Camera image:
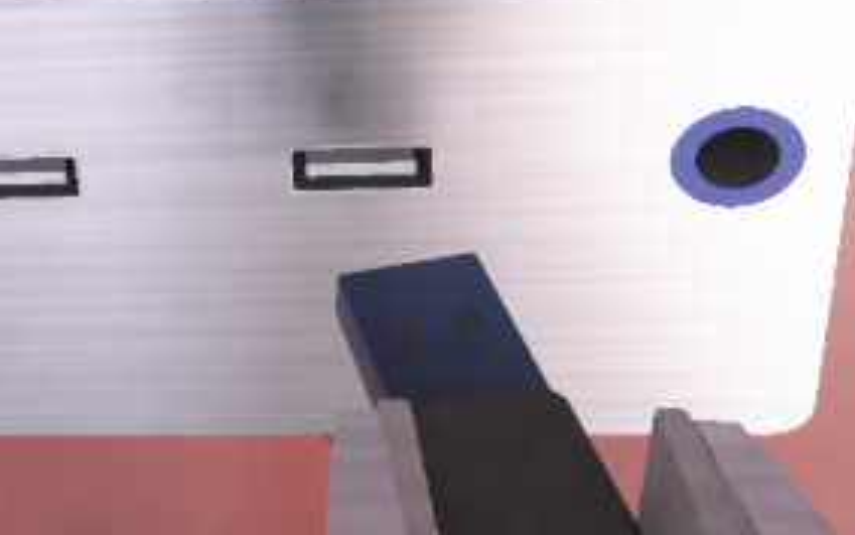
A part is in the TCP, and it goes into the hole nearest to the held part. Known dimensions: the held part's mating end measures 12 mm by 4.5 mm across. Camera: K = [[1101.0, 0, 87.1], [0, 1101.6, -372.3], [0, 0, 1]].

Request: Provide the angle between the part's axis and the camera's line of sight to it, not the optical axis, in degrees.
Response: 55

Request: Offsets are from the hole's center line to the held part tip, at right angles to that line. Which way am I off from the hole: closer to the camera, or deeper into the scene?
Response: Deeper into the scene.

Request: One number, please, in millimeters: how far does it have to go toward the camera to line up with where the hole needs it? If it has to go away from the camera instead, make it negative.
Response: +3.5 mm

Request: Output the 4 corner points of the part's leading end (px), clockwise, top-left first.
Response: [335, 272], [475, 249], [471, 289], [334, 312]

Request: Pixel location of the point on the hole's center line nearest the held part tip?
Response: [378, 252]

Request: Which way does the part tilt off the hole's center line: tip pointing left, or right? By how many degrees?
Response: 12° left

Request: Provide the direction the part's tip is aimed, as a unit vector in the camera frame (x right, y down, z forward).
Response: [-0.15, -0.33, 0.93]

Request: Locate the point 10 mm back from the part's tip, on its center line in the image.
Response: [460, 400]

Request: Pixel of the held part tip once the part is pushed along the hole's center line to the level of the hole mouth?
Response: [386, 195]

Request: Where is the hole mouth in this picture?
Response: [362, 168]

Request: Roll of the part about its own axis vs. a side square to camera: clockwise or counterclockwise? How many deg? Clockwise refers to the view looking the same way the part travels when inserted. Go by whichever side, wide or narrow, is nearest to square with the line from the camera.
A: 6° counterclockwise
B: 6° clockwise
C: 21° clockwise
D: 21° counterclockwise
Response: C

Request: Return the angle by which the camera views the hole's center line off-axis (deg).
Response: 46

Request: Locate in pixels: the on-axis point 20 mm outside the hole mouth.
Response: [406, 390]

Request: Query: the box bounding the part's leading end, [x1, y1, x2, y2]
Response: [334, 249, 475, 312]

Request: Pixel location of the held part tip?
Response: [404, 281]

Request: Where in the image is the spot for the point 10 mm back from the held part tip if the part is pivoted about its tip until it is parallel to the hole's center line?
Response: [431, 401]

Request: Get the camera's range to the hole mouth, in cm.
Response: 11.2 cm

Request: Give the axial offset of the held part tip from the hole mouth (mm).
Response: 8.6
